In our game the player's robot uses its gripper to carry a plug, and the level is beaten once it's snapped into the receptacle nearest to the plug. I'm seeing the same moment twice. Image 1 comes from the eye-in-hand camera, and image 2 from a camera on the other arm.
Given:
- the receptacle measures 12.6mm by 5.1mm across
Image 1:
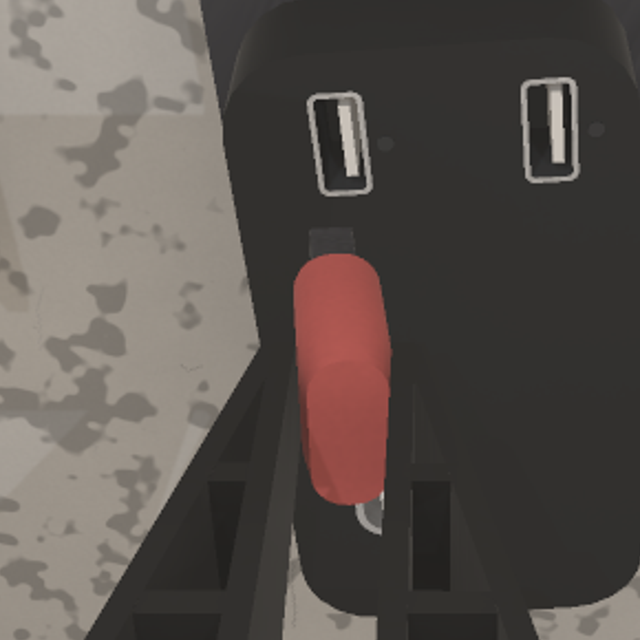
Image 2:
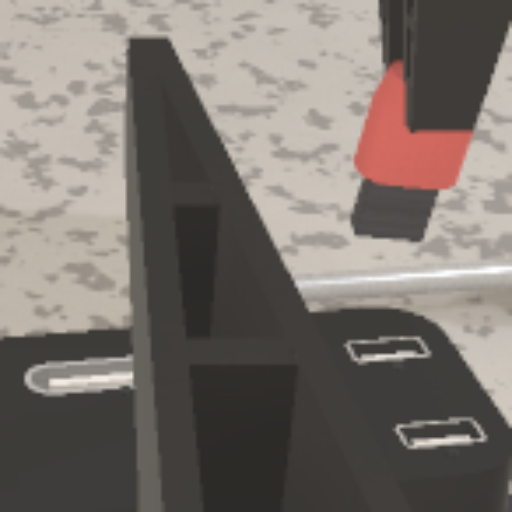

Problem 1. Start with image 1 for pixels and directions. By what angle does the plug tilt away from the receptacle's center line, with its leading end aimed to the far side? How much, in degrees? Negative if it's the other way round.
9

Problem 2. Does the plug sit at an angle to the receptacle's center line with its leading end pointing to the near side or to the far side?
far side

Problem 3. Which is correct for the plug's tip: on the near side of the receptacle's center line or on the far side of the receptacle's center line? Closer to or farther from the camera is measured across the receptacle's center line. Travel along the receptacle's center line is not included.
far side

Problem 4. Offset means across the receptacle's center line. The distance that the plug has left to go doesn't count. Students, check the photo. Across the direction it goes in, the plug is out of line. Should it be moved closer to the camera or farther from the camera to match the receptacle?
Closer

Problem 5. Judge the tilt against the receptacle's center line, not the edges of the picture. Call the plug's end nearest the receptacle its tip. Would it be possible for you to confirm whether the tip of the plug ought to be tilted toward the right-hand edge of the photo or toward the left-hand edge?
It ought to be tilted toward the right-hand edge.

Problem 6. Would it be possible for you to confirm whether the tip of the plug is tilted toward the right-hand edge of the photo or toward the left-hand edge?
It is tilted toward the left-hand edge.

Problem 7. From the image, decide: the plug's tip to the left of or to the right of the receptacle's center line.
right
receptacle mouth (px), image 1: (340, 145)
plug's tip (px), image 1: (332, 277)
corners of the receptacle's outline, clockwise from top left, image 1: (312, 99), (356, 96), (367, 189), (325, 191)
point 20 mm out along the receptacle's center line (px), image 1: (330, 238)
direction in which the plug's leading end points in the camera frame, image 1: [-0.11, -0.45, 0.88]
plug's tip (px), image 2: (385, 232)
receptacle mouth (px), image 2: (387, 349)
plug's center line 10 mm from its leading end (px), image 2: (400, 183)
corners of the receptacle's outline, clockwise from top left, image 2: (348, 344), (416, 338), (427, 354), (357, 360)
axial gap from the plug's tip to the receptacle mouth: 23.6 mm
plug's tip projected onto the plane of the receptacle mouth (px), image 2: (373, 351)
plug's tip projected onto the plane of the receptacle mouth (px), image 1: (344, 163)

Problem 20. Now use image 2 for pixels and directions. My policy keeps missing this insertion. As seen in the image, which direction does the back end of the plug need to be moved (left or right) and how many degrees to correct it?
Left, 10 degrees

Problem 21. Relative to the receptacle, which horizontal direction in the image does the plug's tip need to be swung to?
Right

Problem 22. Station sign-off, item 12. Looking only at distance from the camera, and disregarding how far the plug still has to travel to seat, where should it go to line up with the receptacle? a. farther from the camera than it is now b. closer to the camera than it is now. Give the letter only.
a

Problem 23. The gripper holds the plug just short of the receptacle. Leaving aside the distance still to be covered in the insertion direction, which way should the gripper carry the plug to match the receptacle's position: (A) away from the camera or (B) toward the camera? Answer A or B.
A

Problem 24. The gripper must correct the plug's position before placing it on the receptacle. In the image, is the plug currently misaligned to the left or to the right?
To the left

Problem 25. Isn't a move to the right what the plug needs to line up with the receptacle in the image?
Yes
